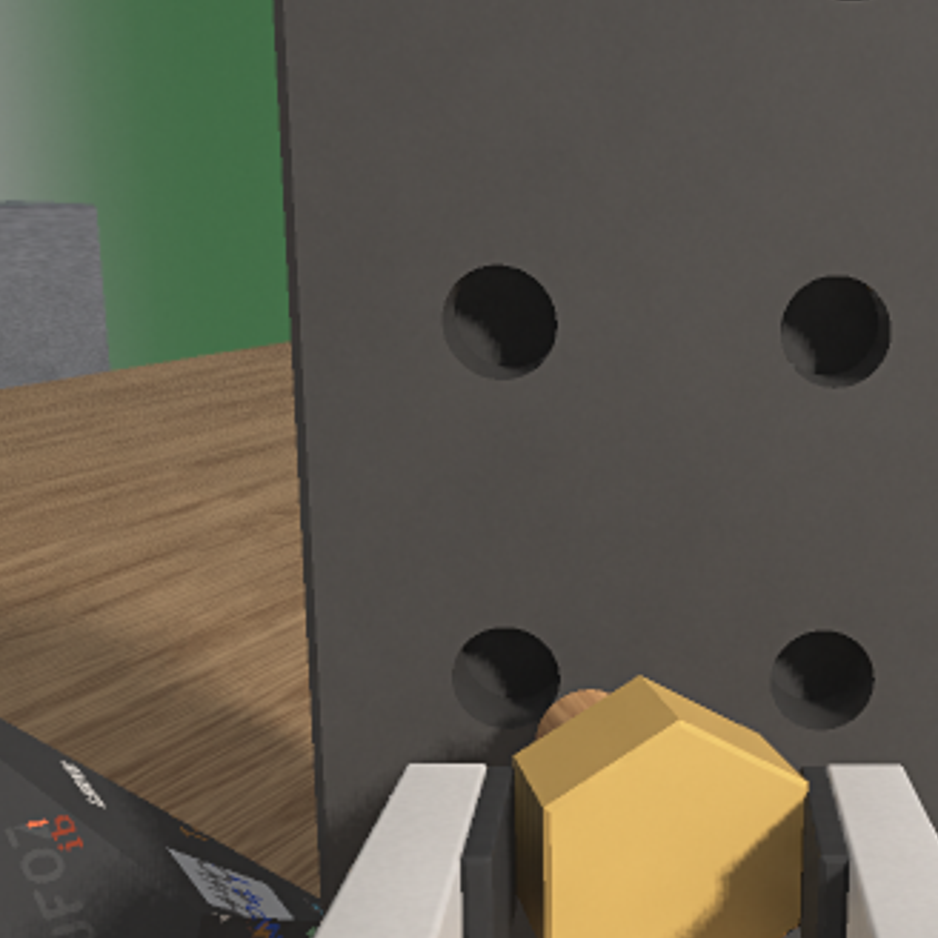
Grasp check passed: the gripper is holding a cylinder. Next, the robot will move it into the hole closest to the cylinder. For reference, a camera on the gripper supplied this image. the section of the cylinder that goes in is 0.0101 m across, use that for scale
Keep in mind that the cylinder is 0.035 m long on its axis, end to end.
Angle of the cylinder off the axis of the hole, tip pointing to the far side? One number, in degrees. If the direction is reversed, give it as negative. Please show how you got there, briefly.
Tip at [584, 735]
30 mm back along its center line: [662, 845]
If it were straight, that would be at [567, 857]
The difference has a component of 24.8 px to the near side
At about 11.15 px/mm, that's 24.8 / 11.15 = 2.2 mm
Its tail end leans asin(2.2 / 30) = 4° that way, so its tip points to the far side
Answer: 4
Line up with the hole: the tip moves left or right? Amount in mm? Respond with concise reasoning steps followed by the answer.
Tip at [584, 735], hole at [506, 678]
Gap along the axis ≈ 7.0 mm
Pushed straight in, it lands at [587, 712]
Its miss has a component of 86.9 px right
Scale that way ≈ 9.73 px/mm
Offset = 86.9 / 9.73 = 8.9 mm
Answer: 8.9 mm left
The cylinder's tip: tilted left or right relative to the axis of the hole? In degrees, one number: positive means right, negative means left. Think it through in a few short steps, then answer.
Tip at [584, 735]
30 mm back along its center line: [662, 845]
If it were straight, that would be at [567, 857]
The difference has a component of 90.8 px right
At about 12.05 px/mm, that's 90.8 / 12.05 = 7.5 mm
Its tail end leans asin(7.5 / 30) = 14° that way, so its tip points left
Answer: -14
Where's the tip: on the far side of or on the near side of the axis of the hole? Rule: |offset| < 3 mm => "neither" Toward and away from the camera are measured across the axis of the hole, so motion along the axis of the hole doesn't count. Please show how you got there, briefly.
Tip at [584, 735], hole at [506, 678]
Gap along the axis ≈ 7.0 mm
Pushed straight in, it lands at [587, 712]
Its miss has a component of 16.9 px to the far side
Scale that way ≈ 9.13 px/mm
Offset = 16.9 / 9.13 = 1.9 mm
Answer: neither
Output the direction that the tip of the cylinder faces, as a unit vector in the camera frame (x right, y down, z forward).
[-0.34, -0.26, 0.90]
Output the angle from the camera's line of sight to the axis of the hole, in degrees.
18
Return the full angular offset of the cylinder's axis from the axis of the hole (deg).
15
